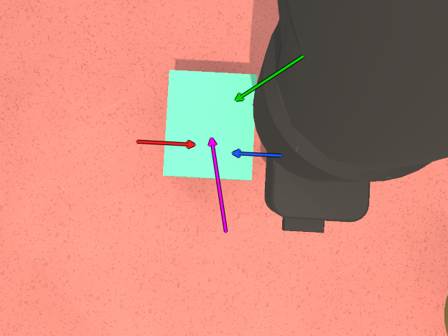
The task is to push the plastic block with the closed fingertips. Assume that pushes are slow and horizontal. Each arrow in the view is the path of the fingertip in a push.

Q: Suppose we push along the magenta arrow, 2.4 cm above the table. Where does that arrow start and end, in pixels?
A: From (225, 231) to (211, 139)

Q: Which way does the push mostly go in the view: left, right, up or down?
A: up

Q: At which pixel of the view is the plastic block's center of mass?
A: (211, 128)

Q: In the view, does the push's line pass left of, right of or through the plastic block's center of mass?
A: Through it

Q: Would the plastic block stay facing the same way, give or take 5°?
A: Yes
